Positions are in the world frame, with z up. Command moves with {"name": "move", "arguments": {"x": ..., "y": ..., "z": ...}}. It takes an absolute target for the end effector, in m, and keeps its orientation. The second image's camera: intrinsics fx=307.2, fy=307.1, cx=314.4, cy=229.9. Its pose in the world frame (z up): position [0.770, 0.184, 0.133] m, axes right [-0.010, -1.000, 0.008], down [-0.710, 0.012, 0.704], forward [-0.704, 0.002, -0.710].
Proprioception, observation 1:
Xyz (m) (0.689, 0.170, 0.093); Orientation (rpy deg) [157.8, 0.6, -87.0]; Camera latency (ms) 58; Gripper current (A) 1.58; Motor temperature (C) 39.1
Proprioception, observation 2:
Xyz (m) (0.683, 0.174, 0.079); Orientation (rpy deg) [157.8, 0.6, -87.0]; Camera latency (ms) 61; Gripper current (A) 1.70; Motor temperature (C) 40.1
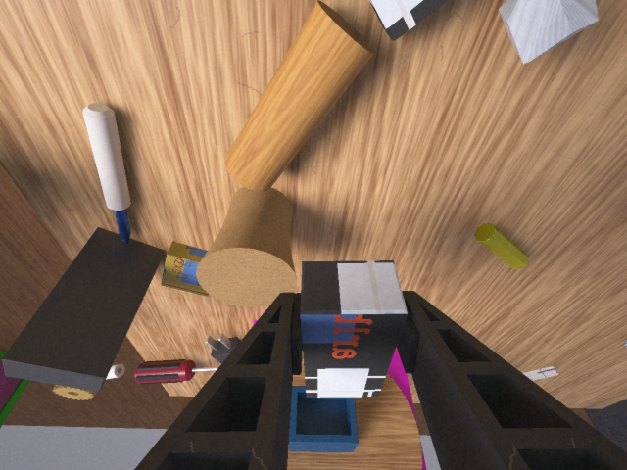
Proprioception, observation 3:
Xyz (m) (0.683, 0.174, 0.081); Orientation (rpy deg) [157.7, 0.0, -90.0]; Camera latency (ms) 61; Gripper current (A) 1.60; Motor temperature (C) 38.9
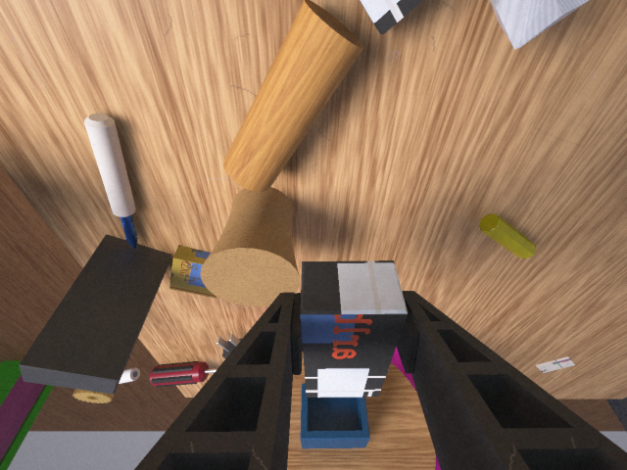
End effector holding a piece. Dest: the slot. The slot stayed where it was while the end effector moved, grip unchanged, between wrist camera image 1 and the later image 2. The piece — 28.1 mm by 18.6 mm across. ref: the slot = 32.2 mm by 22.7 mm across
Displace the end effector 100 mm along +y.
{"name": "move", "arguments": {"x": 0.683, "y": 0.274, "z": 0.081}}

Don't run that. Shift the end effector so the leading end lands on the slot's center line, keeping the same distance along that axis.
{"name": "move", "arguments": {"x": 0.683, "y": 0.174, "z": 0.073}}

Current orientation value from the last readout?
[157.7, 0.0, -90.0]

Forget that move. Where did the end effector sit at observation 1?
(0.689, 0.170, 0.093)
